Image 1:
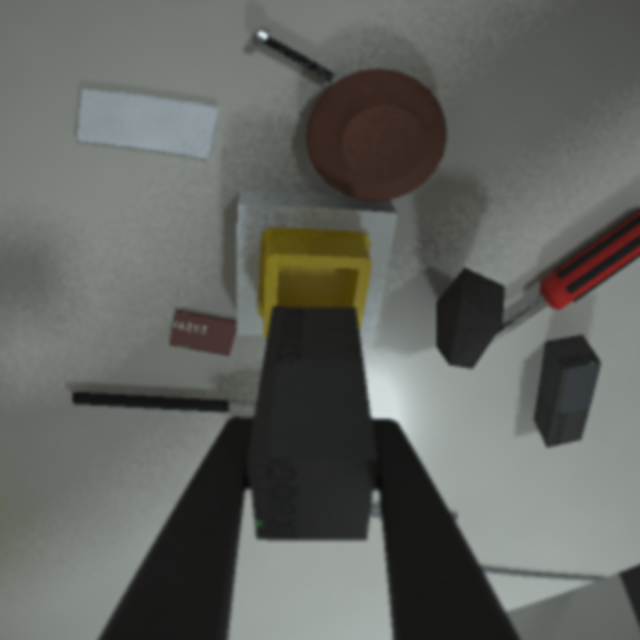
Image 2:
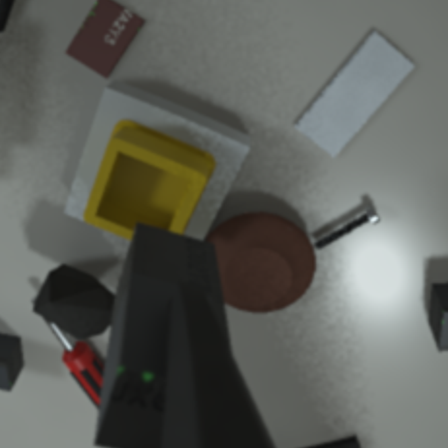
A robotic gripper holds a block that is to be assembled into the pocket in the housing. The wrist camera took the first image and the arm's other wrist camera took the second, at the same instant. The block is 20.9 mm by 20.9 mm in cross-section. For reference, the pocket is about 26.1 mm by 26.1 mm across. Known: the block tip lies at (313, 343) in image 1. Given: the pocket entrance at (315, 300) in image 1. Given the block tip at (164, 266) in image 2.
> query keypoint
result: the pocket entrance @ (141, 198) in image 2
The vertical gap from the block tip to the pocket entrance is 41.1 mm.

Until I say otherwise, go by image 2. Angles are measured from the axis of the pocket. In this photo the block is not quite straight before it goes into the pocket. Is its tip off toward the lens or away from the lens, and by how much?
Away from the lens, 5.4°
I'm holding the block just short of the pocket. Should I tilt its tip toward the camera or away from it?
Toward the camera.
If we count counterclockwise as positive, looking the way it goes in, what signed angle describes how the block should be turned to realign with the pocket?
-4.3°
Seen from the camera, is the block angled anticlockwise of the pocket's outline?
Yes
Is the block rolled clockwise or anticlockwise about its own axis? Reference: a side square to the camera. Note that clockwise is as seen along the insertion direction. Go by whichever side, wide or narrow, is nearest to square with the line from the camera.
Clockwise
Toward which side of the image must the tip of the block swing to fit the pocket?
Right
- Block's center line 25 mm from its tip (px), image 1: (313, 400)
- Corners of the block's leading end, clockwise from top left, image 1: (271, 306), (356, 307), (352, 377), (274, 376)
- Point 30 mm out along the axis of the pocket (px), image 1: (324, 357)
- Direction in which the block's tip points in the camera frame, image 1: [0.01, -0.60, 0.80]
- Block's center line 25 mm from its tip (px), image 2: (163, 321)
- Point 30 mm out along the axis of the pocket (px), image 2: (120, 241)
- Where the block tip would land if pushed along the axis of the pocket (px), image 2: (184, 202)
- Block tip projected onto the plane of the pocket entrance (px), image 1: (303, 264)
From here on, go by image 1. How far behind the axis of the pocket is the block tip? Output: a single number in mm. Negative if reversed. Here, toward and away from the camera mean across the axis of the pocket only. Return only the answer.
-14.4
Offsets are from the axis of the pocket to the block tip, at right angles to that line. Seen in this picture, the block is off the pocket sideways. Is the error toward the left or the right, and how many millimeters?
Toward the left, 2.3 mm
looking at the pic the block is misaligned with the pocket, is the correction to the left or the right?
to the right
